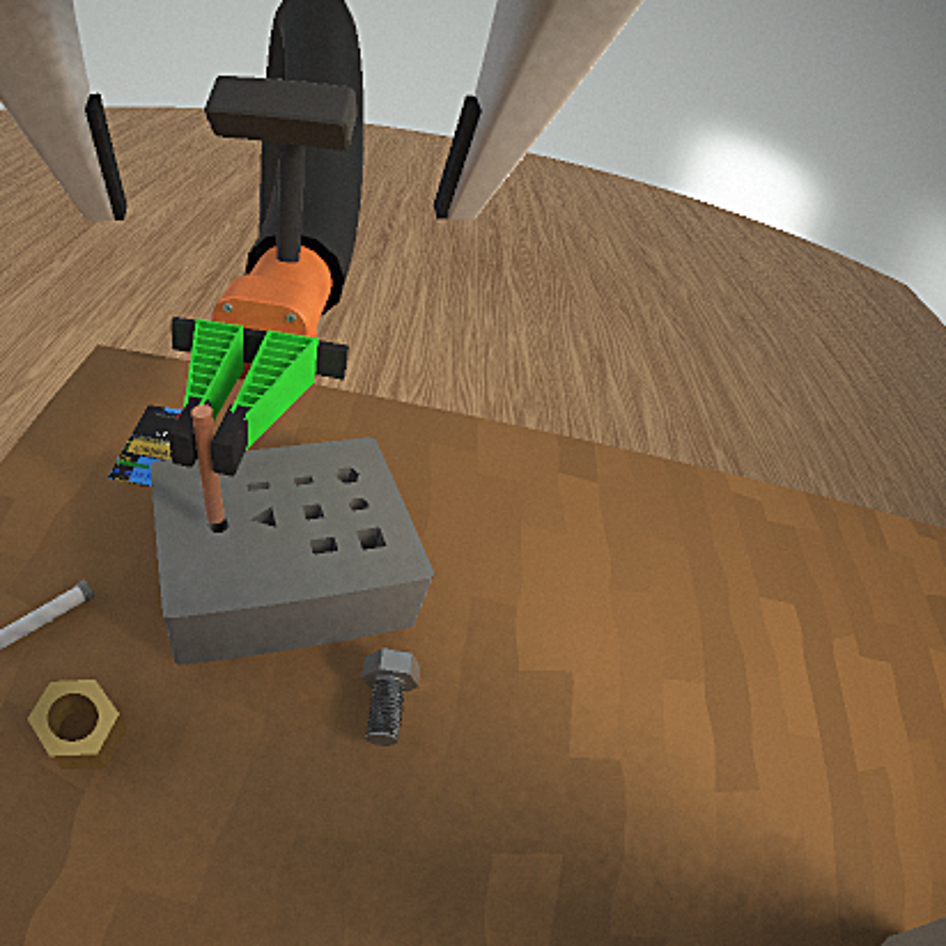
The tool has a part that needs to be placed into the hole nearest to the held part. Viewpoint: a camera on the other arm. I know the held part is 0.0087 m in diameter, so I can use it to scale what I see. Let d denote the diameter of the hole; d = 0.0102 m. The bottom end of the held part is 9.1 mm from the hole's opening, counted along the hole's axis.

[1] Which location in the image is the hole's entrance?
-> (218, 523)
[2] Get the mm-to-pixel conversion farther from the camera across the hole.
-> 1.5
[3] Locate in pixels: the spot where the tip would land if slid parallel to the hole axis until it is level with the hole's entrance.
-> (216, 528)
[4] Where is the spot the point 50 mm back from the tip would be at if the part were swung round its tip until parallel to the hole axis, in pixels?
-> (210, 442)
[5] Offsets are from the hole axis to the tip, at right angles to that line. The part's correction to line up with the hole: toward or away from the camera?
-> Away
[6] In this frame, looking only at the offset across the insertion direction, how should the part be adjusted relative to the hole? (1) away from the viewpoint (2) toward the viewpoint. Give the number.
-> 1
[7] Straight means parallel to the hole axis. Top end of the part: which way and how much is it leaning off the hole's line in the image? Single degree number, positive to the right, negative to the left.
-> -3°
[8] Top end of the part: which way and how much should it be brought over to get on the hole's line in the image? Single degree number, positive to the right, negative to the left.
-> 3°
